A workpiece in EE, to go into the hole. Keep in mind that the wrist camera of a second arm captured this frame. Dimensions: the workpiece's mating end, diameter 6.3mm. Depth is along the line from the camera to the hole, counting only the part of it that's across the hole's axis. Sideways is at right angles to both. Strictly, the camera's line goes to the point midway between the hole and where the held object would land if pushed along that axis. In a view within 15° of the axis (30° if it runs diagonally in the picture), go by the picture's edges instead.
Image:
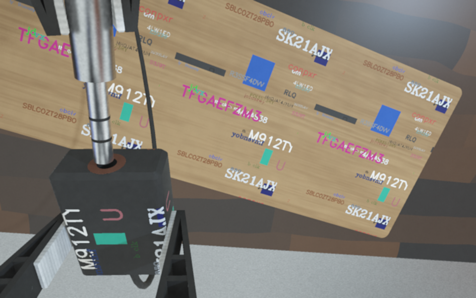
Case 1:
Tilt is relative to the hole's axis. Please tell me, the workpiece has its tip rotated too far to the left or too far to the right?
Too far to the left.

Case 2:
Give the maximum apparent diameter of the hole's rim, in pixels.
21 px

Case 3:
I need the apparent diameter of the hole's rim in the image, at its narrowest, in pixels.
10 px

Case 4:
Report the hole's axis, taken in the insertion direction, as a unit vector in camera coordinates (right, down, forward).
[-0.02, 0.85, 0.52]

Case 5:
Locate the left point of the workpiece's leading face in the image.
x=97, y=162

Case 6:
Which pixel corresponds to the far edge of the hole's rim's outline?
x=105, y=158

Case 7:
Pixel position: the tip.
x=104, y=161

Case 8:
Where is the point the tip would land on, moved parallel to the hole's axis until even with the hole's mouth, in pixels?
x=104, y=164

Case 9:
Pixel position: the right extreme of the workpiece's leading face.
x=110, y=161

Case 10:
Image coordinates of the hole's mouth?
x=107, y=163

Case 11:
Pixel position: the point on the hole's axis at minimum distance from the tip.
x=106, y=160

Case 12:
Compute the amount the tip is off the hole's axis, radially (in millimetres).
1 mm
